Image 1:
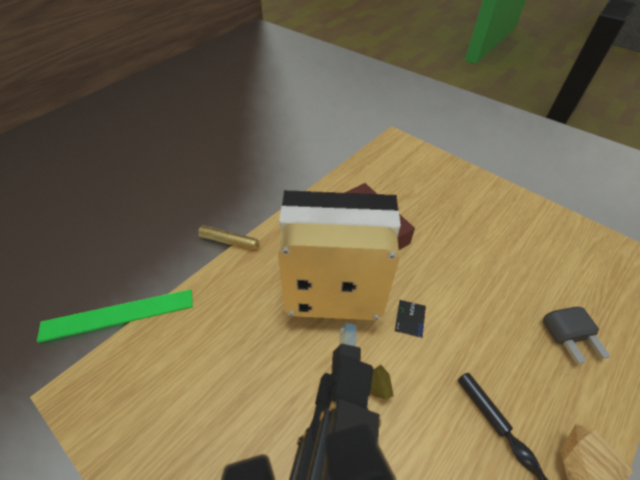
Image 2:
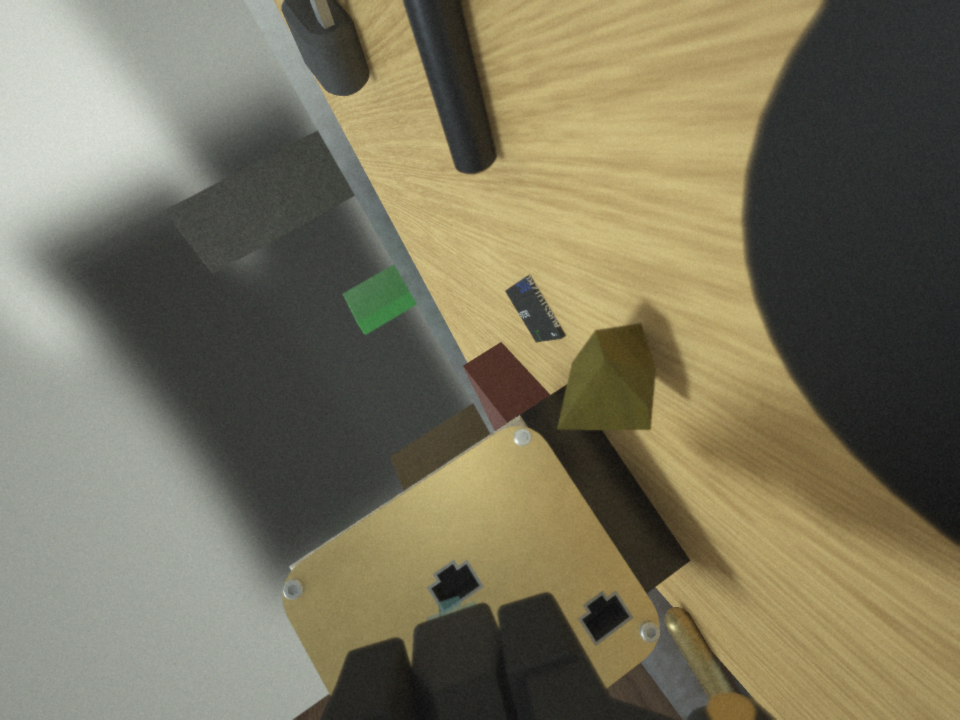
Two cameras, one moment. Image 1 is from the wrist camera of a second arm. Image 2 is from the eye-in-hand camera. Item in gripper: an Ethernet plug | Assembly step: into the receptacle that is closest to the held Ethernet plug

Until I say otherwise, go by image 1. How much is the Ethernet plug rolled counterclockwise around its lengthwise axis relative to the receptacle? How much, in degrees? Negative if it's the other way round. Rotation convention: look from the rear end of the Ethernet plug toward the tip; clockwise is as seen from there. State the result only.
-17
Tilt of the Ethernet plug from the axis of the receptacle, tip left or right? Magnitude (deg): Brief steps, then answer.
Tip at (347, 327)
10 mm back along its center line: (346, 341)
If it were straight, that would be at (347, 341)
The difference has a component of 0.6 px left
At about 1.56 px/mm, that's 0.6 / 1.56 = 0.4 mm
Its rear end leans asin(0.4 / 10) = 2° that way, so its tip points right
So: 2° right
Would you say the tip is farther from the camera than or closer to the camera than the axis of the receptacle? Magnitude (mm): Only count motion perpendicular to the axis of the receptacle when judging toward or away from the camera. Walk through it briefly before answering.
Image 1: tip at (347, 327), receptacle at (347, 287)
Image 2: tip at (454, 623), receptacle at (455, 587)
Let g be the gap along the axis, d the offset away from image 1's camera, and s the offset to the right in image 1
s ≈ 0.0 mm
In image 1 it looks 26.3 mm out along the axis: 0.84 g + 0.55 d = 26.3
In image 2 it looks -0.1 mm across the axis (right is positive): 0.8 d - 0.6 s = -0.1
Solving: g = 31.4 mm, d = -0.1 mm
So: 0.1 mm closer
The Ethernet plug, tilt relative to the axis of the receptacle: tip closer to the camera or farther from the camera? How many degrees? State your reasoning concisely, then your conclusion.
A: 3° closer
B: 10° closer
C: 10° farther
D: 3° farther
Tip at (347, 327)
10 mm back along its center line: (346, 341)
If it were straight, that would be at (347, 341)
The difference has a component of 0.4 px farther from the camera
At about 0.68 px/mm, that's 0.4 / 0.68 = 0.6 mm
Its rear end leans asin(0.6 / 10) = 3° that way, so its tip points closer to the camera
So: A
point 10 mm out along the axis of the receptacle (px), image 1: (347, 299)
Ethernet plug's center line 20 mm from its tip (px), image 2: (461, 658)
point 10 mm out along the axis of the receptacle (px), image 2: (455, 596)
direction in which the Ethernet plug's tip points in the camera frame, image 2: [-0.11, 0.19, 0.98]
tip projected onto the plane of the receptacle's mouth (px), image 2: (455, 587)
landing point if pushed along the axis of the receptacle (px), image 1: (347, 286)
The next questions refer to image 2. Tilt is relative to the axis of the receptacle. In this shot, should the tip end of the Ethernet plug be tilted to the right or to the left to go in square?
It should be tilted to the right.
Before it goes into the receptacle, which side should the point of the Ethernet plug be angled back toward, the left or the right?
It should be angled back toward the right.
